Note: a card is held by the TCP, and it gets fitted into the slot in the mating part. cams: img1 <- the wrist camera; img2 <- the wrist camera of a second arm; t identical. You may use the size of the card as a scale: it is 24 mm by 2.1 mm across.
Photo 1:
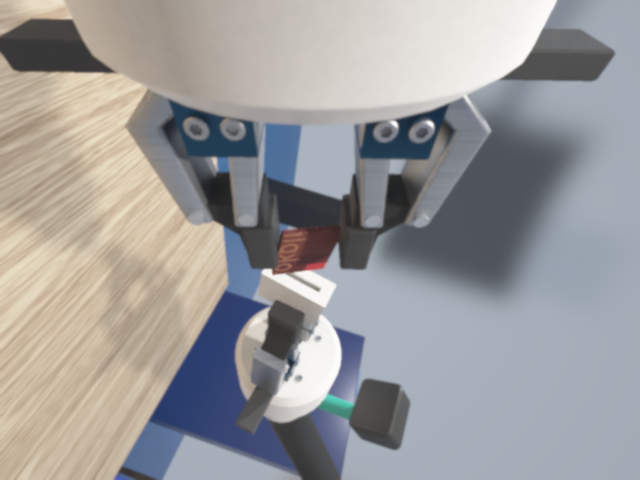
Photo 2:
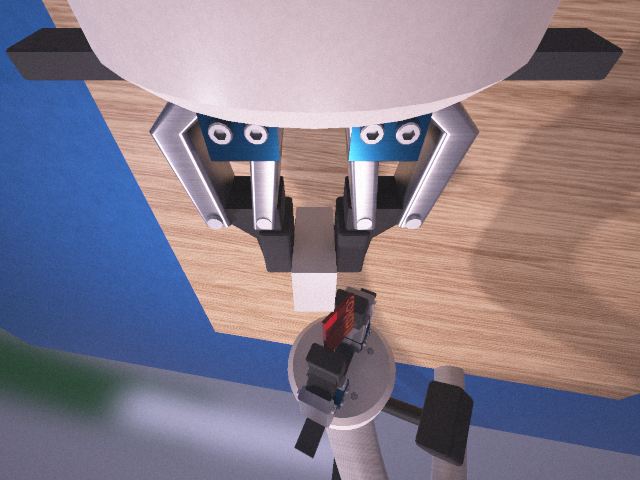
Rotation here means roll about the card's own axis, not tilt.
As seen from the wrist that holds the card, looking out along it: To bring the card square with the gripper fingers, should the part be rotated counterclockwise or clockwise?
clockwise

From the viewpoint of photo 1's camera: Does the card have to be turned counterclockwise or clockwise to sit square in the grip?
clockwise

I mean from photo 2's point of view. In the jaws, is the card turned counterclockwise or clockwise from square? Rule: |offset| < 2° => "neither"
clockwise

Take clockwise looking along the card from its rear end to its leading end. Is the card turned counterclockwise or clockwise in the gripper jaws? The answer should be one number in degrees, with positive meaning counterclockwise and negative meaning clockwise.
15.1

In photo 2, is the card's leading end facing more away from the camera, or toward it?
toward
